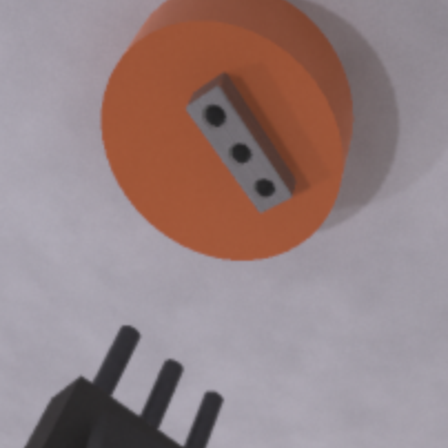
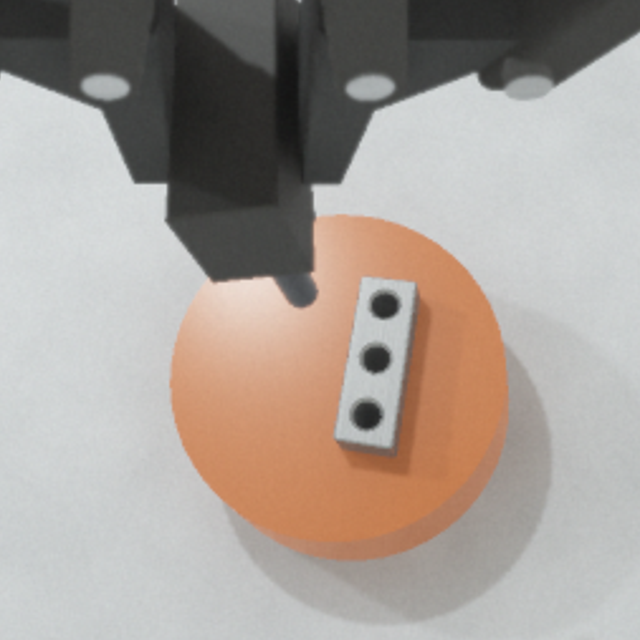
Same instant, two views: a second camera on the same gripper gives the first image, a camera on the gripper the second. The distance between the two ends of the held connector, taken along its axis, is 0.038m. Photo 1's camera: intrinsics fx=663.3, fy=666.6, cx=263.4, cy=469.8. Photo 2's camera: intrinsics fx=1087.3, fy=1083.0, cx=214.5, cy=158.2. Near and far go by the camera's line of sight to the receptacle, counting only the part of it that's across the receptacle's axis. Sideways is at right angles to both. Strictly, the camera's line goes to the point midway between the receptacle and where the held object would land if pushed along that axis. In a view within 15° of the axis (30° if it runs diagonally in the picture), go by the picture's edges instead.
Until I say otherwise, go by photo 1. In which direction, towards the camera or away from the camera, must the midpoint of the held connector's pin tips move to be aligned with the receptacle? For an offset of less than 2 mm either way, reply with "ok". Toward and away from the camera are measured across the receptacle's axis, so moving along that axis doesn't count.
Towards

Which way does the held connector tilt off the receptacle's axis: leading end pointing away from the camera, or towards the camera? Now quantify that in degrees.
Towards, 2°

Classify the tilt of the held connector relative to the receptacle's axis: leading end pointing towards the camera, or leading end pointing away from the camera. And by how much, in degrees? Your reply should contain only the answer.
Towards, 2°

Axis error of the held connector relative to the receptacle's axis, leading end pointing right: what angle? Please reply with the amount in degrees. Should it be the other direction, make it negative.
2

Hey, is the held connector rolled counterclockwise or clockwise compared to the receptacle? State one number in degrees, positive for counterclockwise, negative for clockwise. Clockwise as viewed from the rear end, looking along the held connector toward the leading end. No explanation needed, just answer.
12
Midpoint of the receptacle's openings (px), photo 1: [240, 155]
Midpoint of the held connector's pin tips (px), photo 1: [173, 366]
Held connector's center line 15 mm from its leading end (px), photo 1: [150, 419]
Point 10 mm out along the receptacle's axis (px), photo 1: [232, 175]
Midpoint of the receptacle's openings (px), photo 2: [375, 358]
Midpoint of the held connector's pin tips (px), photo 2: [300, 217]
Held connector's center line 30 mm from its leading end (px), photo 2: [242, 110]
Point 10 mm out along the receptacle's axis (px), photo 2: [369, 342]
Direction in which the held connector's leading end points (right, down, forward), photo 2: [0.30, 0.49, 0.82]
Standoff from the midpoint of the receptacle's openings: 77.2 mm
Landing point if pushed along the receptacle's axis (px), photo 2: [370, 377]
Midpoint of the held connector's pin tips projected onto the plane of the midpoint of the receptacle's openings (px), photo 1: [248, 168]

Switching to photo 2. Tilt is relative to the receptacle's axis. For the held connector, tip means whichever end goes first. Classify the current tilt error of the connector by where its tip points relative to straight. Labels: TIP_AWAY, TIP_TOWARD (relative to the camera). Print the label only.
TIP_TOWARD

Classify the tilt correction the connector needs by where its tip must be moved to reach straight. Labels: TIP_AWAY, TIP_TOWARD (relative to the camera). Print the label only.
TIP_AWAY
